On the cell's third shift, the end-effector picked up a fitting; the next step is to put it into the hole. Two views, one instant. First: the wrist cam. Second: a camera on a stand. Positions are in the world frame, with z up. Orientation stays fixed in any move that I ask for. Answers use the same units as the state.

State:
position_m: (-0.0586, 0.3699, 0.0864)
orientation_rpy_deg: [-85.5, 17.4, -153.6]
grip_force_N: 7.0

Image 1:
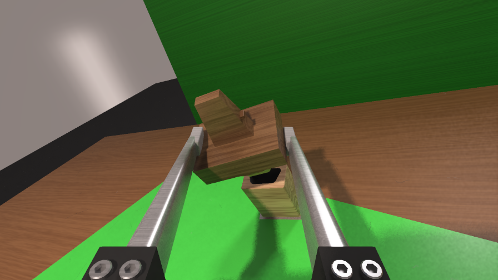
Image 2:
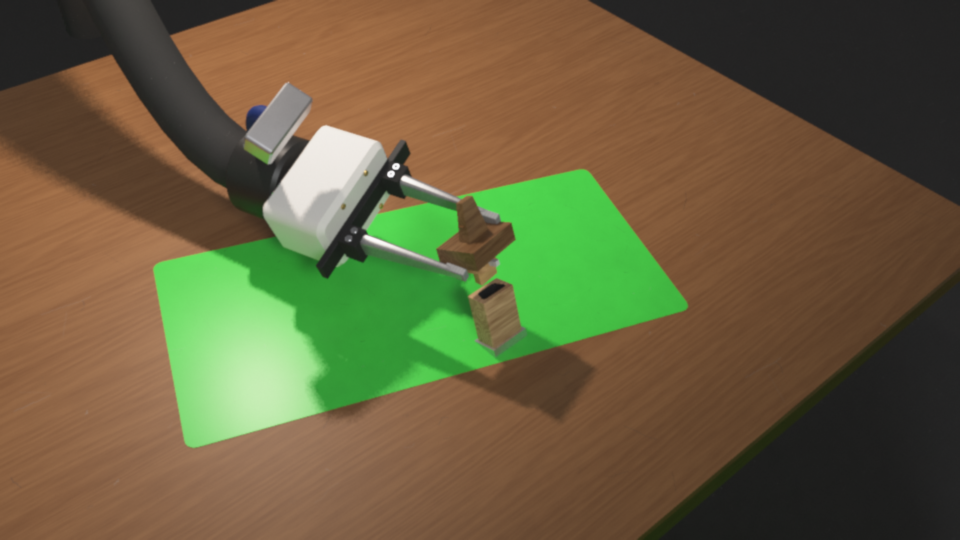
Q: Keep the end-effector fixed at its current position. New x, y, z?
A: (-0.0586, 0.3699, 0.0864)
